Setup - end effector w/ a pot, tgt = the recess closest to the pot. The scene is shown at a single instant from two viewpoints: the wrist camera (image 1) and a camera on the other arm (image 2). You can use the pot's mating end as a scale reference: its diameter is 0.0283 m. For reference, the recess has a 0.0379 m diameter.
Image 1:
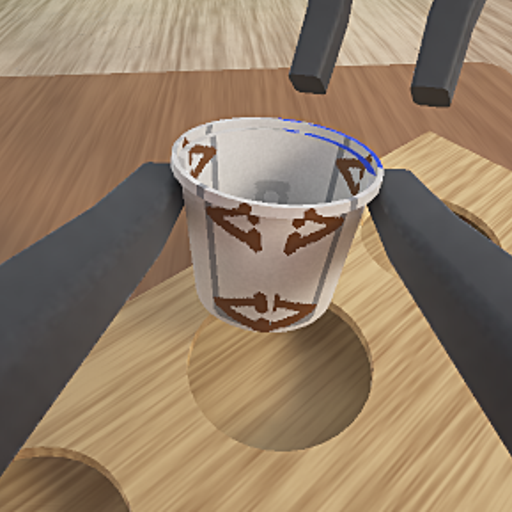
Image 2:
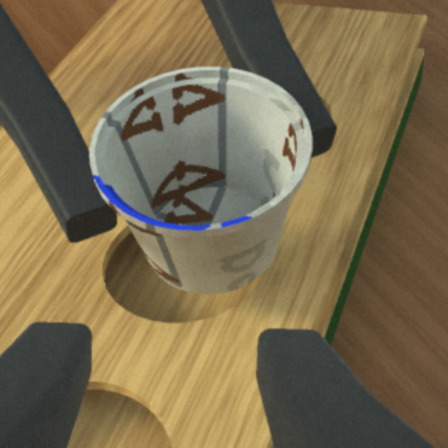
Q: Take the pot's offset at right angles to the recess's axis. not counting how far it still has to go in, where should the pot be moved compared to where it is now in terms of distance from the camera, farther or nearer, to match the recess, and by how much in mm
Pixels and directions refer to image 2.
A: farther, 7 mm
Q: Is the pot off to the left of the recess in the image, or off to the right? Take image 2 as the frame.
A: It's off to the right.
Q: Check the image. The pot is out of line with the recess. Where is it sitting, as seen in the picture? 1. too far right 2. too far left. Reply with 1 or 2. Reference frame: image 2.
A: 1
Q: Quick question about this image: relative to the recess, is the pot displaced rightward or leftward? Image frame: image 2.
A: It's displaced rightward.
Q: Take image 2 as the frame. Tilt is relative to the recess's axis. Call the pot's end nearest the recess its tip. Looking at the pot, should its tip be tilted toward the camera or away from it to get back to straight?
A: toward
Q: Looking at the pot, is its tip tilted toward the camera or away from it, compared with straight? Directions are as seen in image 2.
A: away
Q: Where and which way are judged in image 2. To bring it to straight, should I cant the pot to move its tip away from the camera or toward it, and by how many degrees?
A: Tip toward the camera, 10°
